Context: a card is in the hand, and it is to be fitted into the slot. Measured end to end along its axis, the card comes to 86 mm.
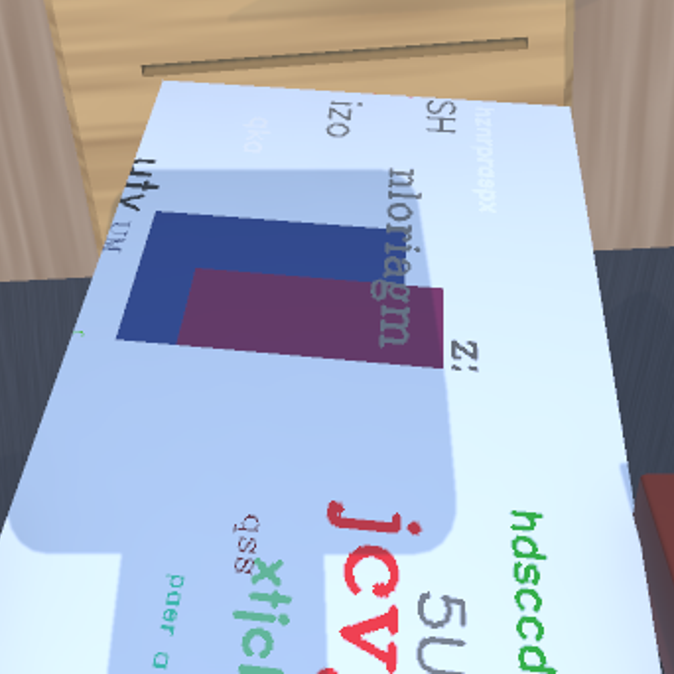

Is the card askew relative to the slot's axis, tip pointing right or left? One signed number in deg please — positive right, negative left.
6.5
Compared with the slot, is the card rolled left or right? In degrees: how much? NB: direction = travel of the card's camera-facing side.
Right, 4.9 degrees
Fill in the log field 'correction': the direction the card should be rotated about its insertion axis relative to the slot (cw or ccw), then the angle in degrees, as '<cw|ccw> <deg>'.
ccw 4.9
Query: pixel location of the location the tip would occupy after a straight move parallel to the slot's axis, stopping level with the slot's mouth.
(359, 53)
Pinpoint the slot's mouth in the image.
(333, 57)
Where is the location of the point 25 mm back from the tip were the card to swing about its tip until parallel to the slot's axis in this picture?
(373, 221)
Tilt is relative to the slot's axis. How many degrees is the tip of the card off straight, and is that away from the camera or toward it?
5.2°, toward the camera
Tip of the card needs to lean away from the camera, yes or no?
Yes
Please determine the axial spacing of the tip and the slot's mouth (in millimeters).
10 mm
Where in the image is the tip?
(362, 94)
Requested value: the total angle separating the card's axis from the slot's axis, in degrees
8.3 degrees
